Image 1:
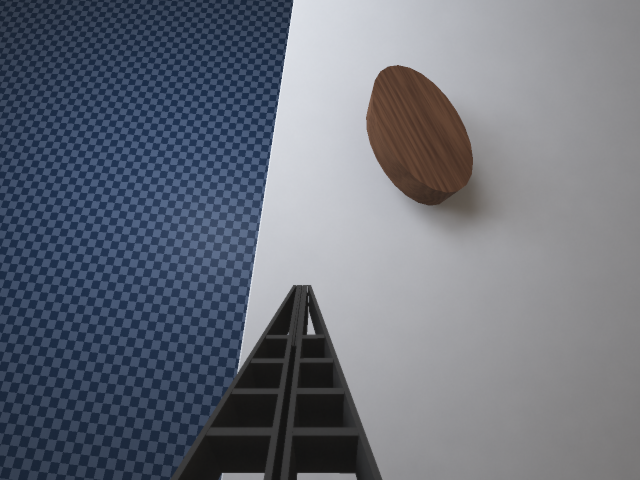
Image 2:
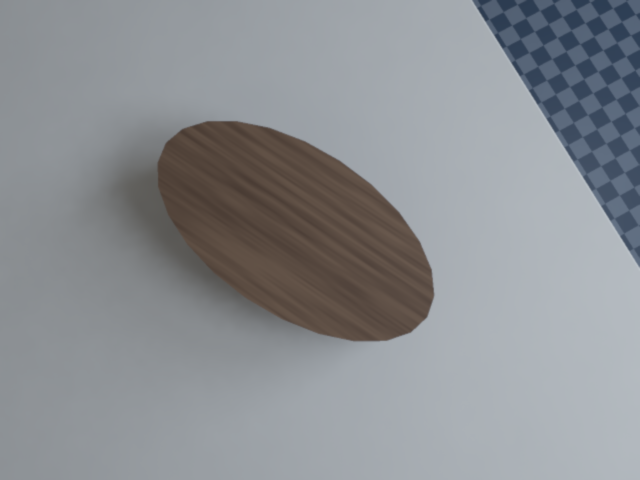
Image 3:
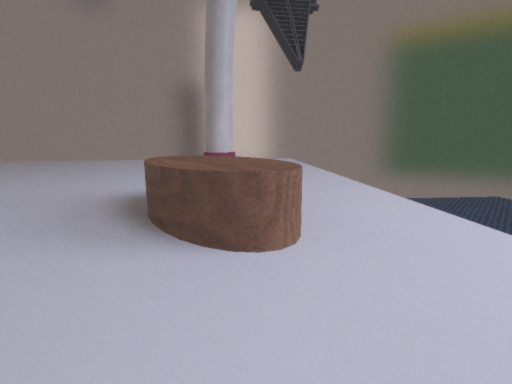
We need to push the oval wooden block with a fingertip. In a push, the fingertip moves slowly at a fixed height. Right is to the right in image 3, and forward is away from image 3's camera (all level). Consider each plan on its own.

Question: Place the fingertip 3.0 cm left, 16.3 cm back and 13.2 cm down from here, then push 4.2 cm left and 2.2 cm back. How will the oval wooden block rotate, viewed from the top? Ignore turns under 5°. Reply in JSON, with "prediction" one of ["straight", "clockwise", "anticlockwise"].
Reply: {"prediction": "straight"}

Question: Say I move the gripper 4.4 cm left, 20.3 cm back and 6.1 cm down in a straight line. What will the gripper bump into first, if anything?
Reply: Nothing

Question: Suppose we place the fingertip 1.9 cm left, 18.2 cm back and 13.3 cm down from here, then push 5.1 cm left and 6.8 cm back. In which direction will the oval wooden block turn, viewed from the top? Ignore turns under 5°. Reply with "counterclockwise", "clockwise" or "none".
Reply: clockwise

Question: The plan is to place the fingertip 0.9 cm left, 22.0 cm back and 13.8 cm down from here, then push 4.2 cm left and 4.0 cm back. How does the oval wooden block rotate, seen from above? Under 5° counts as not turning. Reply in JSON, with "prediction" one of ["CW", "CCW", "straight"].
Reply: {"prediction": "CW"}

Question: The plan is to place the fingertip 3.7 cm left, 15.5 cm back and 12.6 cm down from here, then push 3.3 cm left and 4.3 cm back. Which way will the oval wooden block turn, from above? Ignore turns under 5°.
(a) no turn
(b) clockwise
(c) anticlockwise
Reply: b

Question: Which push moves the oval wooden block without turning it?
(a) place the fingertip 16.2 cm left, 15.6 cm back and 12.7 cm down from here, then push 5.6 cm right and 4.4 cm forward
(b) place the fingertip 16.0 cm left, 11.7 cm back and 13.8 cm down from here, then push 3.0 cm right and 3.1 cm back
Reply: (b)

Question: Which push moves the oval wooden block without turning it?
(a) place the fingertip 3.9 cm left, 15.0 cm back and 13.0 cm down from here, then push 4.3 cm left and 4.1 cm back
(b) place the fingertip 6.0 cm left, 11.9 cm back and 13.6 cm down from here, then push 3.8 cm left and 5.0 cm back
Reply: (a)
